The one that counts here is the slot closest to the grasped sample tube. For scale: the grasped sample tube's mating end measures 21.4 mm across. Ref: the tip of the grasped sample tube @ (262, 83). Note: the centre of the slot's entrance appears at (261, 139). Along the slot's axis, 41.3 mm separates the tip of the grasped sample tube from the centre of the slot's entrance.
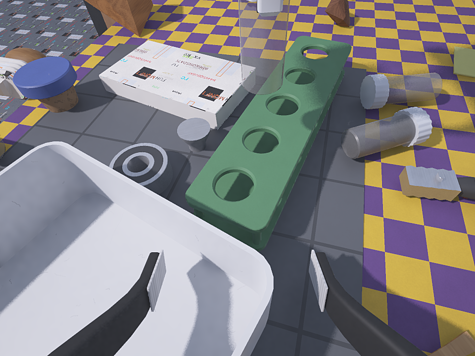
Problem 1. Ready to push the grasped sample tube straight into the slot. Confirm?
Yes. It's lined up and straight, so push it straight in.

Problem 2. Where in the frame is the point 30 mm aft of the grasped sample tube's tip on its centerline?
(263, 24)

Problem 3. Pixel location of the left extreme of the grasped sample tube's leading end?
(243, 83)

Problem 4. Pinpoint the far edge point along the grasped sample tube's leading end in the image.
(262, 73)

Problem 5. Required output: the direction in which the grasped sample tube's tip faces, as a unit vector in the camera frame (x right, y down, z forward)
[0.05, 0.61, 0.79]

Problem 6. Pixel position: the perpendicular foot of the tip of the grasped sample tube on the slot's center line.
(262, 83)

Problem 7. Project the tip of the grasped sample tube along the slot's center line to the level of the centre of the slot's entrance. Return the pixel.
(260, 139)
